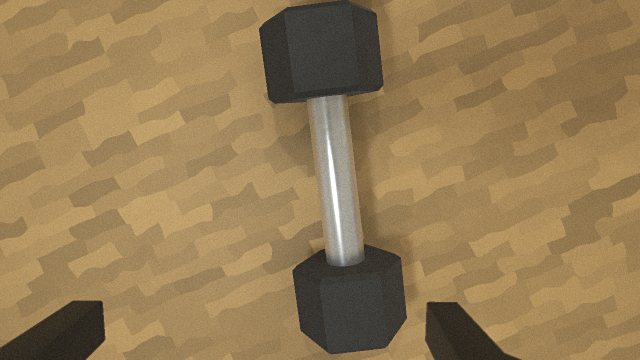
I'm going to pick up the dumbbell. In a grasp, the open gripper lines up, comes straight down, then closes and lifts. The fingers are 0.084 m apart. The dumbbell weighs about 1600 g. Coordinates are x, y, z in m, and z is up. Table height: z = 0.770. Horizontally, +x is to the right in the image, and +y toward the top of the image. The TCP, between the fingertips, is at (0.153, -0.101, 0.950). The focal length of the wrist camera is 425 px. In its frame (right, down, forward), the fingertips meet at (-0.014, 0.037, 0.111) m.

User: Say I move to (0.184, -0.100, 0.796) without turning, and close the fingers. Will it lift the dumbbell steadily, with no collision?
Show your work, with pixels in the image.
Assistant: Open fingertips: (278, 202) and (414, 203)
Their height above the table: 0.026 m
Way in: clear.
The fingers overlap it by 0.015 m from their tips.
Width at the pads: 0.025 m
Once gripped, the pads press on it about 10° from head-on.
Weight: about 1600 g
Center of mass: (336, 180), 0.014 m horizontally from the middle of where it's gripped
That's more twist than the pads can resist.
Answer: No.
